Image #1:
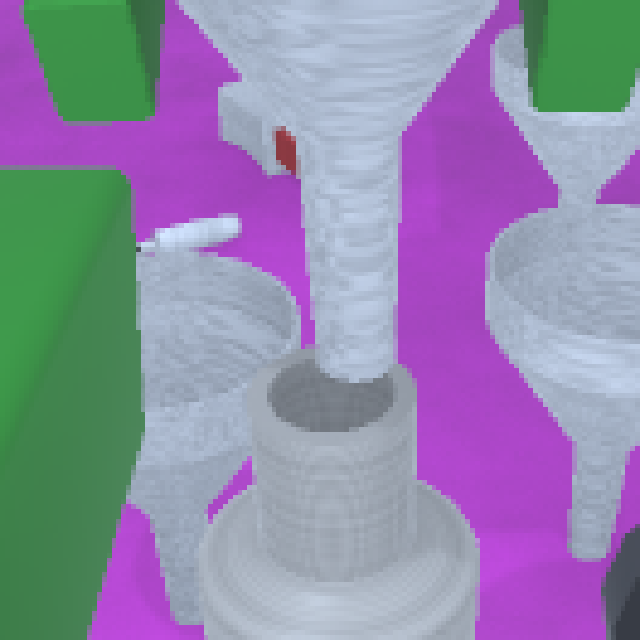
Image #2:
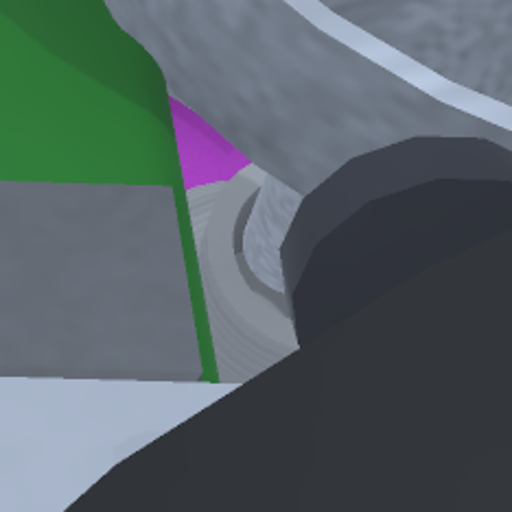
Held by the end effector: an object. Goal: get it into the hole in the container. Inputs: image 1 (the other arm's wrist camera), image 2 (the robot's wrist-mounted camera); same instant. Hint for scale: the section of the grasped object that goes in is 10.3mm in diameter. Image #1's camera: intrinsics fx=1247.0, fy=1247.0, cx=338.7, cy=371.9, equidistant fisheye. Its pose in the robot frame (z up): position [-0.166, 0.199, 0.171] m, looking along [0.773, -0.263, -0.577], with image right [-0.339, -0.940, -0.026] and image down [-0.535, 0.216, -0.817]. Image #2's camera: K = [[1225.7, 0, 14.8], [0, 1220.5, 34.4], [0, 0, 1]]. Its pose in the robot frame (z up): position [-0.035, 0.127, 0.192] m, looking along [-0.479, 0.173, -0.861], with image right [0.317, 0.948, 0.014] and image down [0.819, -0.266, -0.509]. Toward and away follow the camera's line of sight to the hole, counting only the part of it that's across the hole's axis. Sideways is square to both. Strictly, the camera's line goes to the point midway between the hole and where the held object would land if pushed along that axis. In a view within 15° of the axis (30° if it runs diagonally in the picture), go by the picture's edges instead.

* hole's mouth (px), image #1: (331, 392)
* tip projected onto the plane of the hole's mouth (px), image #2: (283, 261)
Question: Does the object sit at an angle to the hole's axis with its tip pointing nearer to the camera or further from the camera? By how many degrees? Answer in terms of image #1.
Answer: 0°
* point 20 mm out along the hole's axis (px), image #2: (376, 148)
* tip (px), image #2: (291, 247)
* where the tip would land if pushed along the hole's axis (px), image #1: (356, 384)
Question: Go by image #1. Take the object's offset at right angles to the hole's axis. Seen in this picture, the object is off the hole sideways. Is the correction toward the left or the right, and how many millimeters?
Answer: Toward the left, 2.8 mm
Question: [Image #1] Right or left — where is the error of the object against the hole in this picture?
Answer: Right
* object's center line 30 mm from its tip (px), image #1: (346, 100)
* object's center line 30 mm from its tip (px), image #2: (397, 76)
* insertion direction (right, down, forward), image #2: [-0.01, 0.51, 0.86]
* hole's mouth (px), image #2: (314, 247)
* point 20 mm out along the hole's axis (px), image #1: (325, 230)
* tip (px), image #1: (356, 359)
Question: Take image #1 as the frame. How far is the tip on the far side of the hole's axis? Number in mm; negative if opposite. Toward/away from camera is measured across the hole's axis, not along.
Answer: 1.3
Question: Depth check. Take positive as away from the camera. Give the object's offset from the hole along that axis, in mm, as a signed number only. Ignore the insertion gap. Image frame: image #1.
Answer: +1.3
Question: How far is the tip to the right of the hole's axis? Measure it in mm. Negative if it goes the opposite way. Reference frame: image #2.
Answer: -1.6
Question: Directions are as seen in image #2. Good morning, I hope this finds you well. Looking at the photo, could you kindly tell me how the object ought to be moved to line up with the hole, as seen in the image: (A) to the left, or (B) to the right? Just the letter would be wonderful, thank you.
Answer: B
